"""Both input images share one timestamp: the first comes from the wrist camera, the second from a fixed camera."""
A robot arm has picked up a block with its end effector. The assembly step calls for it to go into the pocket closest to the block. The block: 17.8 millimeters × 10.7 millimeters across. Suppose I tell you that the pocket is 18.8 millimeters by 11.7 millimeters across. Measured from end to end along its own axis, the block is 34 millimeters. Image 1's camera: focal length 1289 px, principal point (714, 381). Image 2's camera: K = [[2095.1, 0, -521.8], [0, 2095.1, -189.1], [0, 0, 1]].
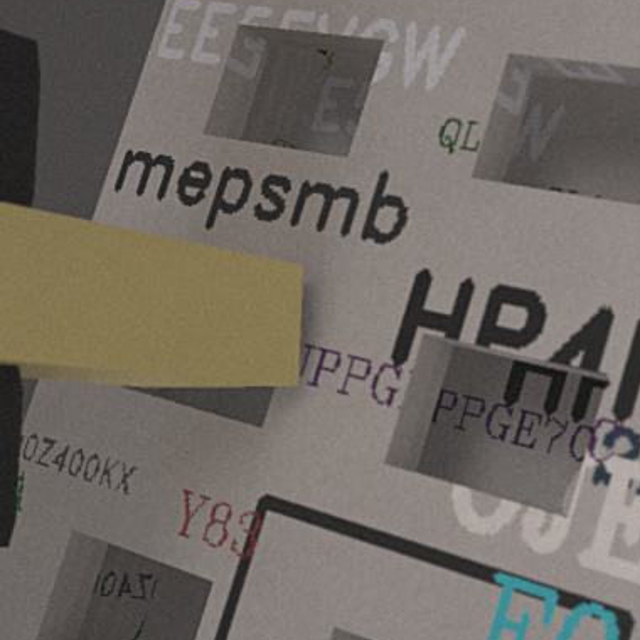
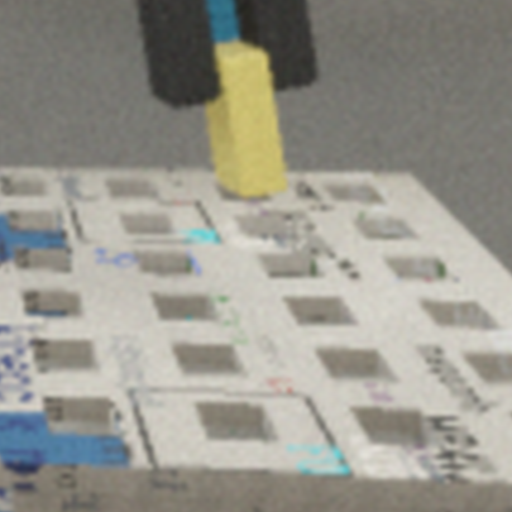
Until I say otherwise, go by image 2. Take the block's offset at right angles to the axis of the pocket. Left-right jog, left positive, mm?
3 mm
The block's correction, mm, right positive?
-3 mm
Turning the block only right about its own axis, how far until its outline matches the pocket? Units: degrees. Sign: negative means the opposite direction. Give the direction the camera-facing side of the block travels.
-12.0
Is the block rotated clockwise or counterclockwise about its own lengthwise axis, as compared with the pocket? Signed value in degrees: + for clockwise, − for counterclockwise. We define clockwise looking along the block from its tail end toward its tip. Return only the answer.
-12.0
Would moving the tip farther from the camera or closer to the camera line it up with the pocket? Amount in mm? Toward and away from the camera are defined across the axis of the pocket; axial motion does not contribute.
Farther, 3 mm
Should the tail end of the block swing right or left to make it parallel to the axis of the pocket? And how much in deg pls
Right, 8.0 degrees
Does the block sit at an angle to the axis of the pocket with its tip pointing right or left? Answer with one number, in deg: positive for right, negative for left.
8.0
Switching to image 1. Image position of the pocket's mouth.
(207, 346)
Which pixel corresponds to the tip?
(228, 328)
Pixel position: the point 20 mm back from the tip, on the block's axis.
(30, 301)
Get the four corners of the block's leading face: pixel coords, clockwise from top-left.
(162, 278), (302, 270), (298, 382), (157, 383)
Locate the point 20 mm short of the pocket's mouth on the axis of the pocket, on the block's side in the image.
(20, 288)
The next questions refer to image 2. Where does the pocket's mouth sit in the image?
(241, 190)
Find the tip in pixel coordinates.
(252, 186)
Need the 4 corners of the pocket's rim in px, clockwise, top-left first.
(210, 181), (259, 182), (272, 200), (221, 199)
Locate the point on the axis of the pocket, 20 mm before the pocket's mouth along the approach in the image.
(240, 110)
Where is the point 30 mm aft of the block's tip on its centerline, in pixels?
(232, 66)
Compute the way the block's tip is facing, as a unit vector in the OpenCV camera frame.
[0.17, 0.98, 0.04]
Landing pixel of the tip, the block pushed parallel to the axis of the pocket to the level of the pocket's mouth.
(252, 194)
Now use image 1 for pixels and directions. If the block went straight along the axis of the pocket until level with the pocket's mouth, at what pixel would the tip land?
(243, 333)
